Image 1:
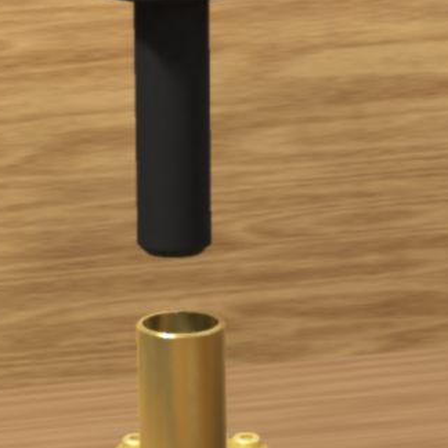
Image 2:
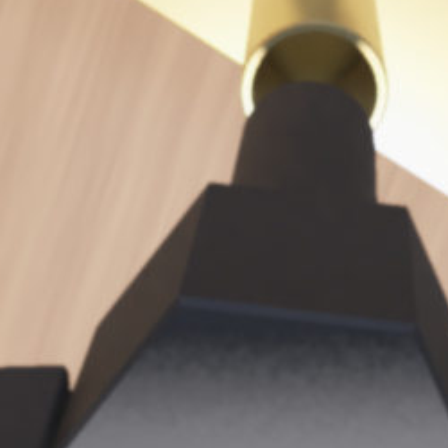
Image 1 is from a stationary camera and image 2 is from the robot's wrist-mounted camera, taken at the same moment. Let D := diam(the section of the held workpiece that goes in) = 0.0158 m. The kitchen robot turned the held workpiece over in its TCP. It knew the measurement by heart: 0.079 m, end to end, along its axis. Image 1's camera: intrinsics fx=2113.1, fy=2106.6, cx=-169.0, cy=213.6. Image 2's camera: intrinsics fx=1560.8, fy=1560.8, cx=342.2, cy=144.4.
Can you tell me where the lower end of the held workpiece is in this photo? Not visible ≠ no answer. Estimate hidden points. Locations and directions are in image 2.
(308, 140)
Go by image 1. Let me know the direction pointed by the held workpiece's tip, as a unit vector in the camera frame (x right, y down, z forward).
[0.04, 0.98, 0.20]
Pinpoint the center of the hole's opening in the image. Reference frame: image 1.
(180, 322)
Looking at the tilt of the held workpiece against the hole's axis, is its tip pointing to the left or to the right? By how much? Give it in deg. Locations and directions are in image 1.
1° left
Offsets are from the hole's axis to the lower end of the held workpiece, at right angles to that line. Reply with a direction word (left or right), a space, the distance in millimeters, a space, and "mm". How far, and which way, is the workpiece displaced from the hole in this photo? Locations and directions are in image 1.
left 1 mm
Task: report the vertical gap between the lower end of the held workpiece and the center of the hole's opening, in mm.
16
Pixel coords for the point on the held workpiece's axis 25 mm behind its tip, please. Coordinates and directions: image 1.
(172, 137)
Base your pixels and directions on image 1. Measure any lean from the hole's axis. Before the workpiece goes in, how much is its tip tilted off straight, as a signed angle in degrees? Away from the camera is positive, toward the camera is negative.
-3°
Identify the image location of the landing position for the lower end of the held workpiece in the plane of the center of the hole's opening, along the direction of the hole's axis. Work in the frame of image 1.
(175, 322)
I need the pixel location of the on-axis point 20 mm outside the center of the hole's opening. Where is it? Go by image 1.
(178, 233)
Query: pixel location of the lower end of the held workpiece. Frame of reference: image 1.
(174, 251)
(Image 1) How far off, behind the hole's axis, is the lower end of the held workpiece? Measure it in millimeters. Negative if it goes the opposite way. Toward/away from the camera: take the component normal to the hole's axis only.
0
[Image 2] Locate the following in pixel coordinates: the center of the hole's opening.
(314, 92)
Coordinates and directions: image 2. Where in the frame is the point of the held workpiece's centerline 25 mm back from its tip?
(301, 216)
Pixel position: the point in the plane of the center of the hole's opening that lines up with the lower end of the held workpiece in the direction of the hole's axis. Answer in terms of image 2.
(308, 97)
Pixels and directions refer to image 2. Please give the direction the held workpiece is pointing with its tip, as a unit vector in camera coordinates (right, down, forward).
[0.01, -0.31, 0.95]
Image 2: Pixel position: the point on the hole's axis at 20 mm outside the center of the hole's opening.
(315, 147)
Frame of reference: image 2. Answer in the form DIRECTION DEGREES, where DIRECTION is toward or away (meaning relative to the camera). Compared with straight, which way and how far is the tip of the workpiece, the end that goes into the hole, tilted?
away 2
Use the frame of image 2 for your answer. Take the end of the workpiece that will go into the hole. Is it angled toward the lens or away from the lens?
Away from the lens
